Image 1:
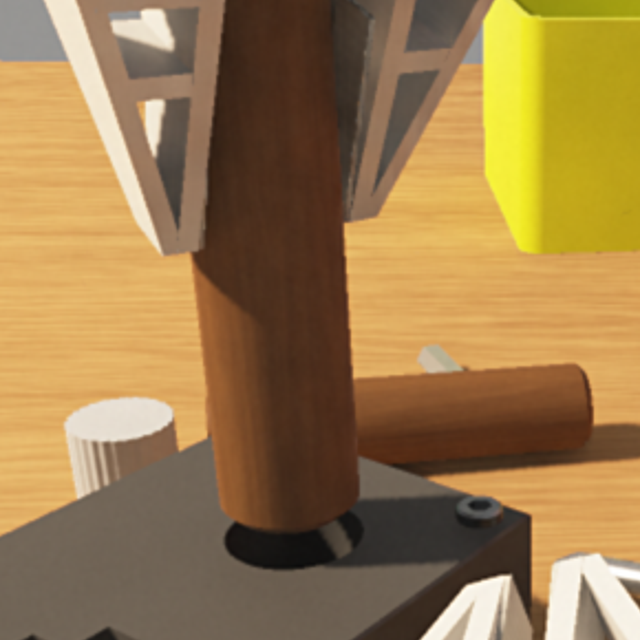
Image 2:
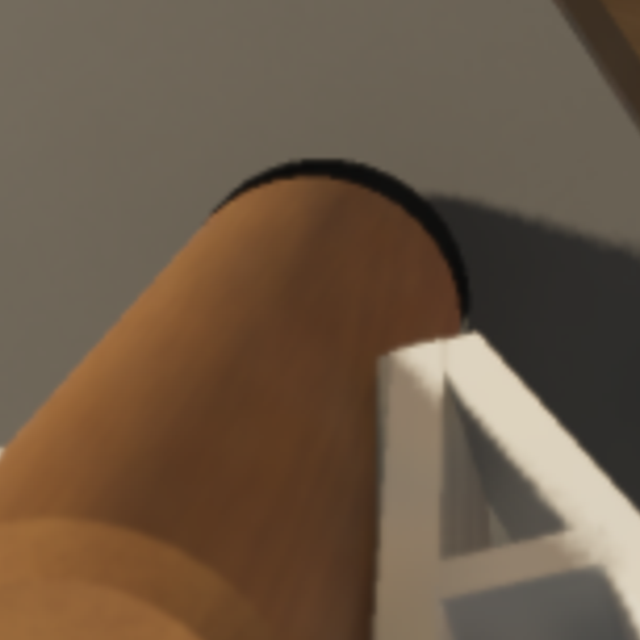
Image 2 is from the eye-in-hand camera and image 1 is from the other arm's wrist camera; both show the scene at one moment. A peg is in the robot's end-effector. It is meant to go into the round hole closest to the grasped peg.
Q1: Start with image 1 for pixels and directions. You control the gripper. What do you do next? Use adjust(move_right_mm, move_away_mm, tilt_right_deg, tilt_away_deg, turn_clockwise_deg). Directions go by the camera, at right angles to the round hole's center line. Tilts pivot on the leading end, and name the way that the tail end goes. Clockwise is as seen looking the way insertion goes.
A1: adjust(0.1, 0.1, 0, 0, 0)
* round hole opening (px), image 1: [294, 534]
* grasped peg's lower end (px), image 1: [291, 505]
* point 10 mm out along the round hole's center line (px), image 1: [289, 471]
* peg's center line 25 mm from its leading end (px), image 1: [276, 337]
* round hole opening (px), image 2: [325, 300]
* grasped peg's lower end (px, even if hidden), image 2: [316, 317]
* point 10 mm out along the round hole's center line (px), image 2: [308, 332]
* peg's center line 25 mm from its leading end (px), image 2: [265, 410]
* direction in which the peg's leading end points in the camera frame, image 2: [0.13, -0.16, 0.98]
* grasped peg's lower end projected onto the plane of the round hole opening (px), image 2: [324, 302]
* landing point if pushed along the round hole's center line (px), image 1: [294, 534]
